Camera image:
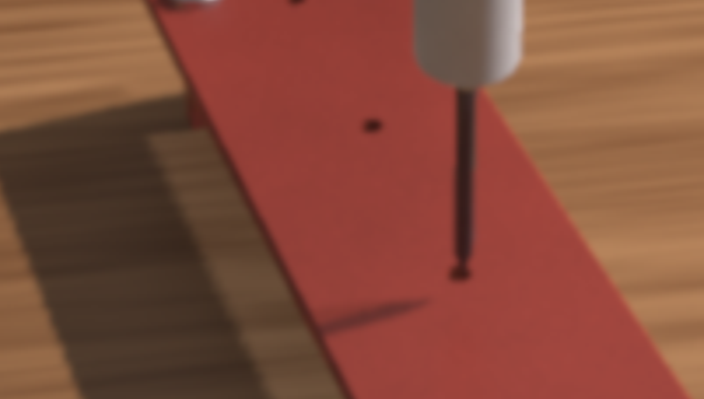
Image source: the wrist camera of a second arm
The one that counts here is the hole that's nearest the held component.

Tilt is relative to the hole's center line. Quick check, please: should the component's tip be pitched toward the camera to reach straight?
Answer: Yes
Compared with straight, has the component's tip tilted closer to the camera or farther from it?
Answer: Farther from the camera.
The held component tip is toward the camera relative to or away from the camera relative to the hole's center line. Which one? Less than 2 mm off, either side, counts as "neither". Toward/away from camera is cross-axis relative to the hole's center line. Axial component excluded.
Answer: Toward
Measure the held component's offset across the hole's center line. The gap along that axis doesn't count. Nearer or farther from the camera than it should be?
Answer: nearer
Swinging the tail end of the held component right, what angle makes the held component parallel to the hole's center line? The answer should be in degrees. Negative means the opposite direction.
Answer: -1
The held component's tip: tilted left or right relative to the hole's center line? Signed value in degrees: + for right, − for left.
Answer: -1
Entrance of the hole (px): (458, 273)
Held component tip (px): (463, 271)
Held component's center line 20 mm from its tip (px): (465, 125)
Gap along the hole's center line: 2.9 mm
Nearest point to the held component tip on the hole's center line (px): (458, 251)
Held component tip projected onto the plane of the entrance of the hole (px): (463, 293)
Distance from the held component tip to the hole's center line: 3.3 mm
